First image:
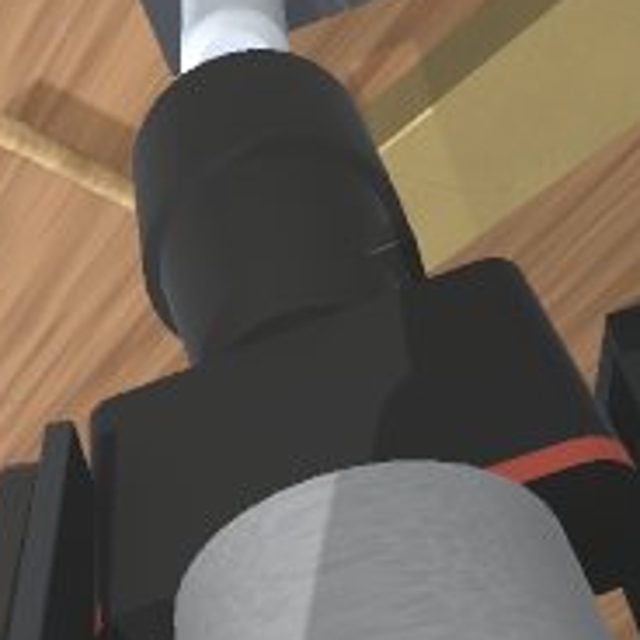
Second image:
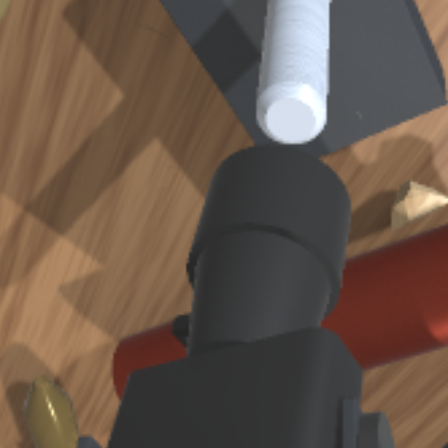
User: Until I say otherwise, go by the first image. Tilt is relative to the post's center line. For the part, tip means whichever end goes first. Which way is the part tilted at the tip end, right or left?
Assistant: Left
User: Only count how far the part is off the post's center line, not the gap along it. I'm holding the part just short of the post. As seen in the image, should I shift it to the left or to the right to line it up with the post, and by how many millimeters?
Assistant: To the left, 0.9 mm
